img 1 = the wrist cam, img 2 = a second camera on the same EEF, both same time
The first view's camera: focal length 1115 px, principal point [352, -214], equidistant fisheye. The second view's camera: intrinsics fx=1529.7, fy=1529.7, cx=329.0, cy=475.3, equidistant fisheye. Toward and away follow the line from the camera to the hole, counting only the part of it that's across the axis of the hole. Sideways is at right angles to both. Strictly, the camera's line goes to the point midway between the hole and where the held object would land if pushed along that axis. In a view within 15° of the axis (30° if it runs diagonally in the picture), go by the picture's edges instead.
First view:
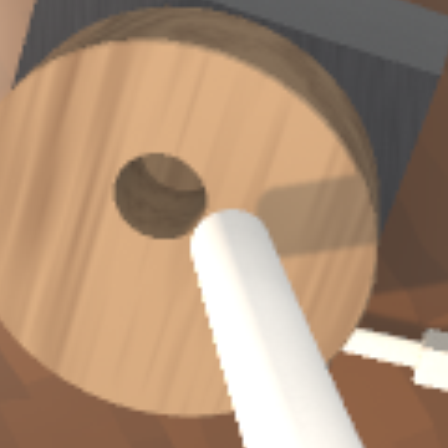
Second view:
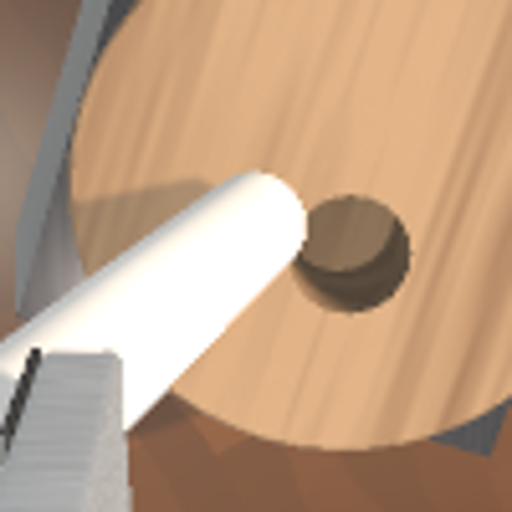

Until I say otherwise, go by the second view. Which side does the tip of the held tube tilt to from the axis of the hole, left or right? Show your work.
Tip at [255, 222]
50 mm back along its center line: [141, 320]
If it were straight, that would be at [263, 327]
The difference has a component of 122.5 px left
At about 9.0 px/mm, that's 122.5 / 9.0 = 13.6 mm
Its tail end leans asin(13.6 / 50) = 16° that way, so its tip points right
=> Right

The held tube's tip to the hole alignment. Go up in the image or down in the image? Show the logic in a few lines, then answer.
Tip at [255, 222], hole at [350, 255]
Gap along the axis ≈ 6.1 mm
Pushed straight in, it lands at [254, 213]
Its miss has a component of 43.9 px up in the image
Scale that way ≈ 6.62 px/mm
Offset = 43.9 / 6.62 = 6.6 mm
=> Down
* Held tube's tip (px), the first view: [230, 244]
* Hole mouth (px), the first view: [160, 197]
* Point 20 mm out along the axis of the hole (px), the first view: [137, 240]
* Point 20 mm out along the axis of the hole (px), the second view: [361, 292]
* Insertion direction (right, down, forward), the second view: [-0.07, -0.39, 0.92]
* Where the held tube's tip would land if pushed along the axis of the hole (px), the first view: [234, 231]
